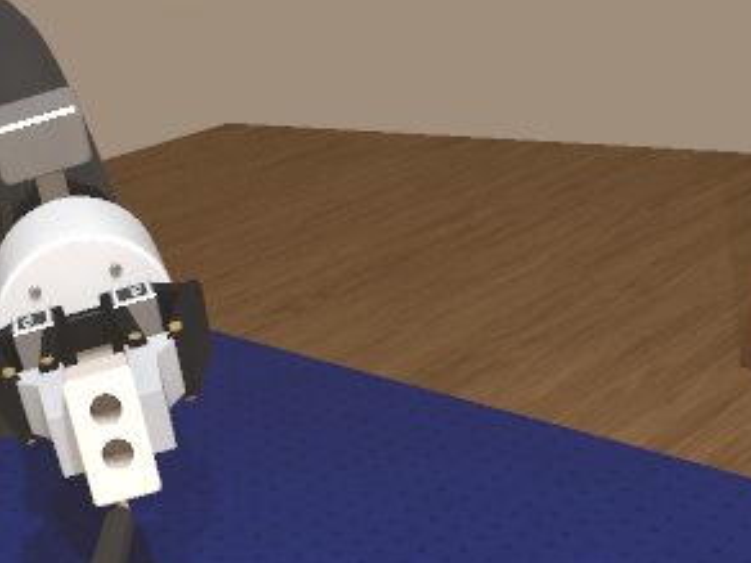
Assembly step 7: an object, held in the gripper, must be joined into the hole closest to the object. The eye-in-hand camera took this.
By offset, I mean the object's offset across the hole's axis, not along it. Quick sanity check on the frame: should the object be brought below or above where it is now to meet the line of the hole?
Below

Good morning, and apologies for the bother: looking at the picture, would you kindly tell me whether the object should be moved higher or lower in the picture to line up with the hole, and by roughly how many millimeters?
Lower, by 3.0 mm

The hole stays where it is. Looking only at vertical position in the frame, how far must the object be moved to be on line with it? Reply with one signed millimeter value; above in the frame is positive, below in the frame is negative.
-3.0 mm

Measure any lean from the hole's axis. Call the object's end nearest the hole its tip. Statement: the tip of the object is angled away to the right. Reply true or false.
true
